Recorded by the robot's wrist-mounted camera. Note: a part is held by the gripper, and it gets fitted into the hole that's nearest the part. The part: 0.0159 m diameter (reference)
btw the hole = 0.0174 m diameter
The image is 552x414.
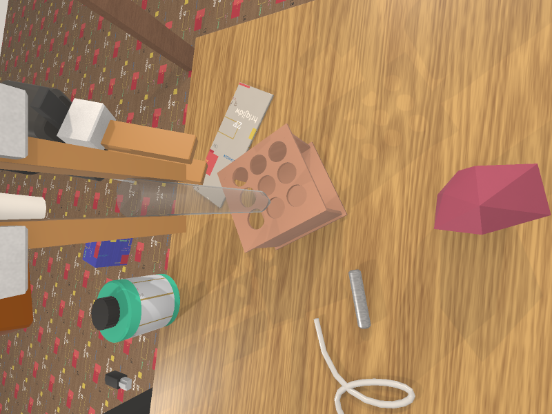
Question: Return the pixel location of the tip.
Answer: [268, 201]
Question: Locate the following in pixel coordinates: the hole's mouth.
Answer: [275, 207]
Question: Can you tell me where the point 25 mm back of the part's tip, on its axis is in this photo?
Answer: [250, 201]
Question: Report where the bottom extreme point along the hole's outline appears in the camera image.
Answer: [273, 218]
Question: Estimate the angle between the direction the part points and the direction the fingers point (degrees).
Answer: 0.0
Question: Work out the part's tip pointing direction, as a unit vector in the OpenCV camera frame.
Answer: [0.47, 0.00, 0.88]
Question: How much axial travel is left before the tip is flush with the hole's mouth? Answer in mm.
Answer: 11 mm
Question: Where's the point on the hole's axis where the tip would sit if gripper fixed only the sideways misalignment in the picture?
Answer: [268, 206]
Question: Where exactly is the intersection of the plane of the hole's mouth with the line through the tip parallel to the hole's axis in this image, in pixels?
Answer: [275, 203]
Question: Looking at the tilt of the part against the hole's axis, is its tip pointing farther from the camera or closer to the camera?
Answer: farther
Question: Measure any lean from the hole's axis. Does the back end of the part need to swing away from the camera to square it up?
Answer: Yes
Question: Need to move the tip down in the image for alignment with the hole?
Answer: yes
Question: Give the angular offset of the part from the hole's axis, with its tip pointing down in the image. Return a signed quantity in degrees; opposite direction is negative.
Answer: -4.6
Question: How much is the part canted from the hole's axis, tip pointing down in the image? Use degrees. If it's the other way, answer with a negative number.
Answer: -4.6
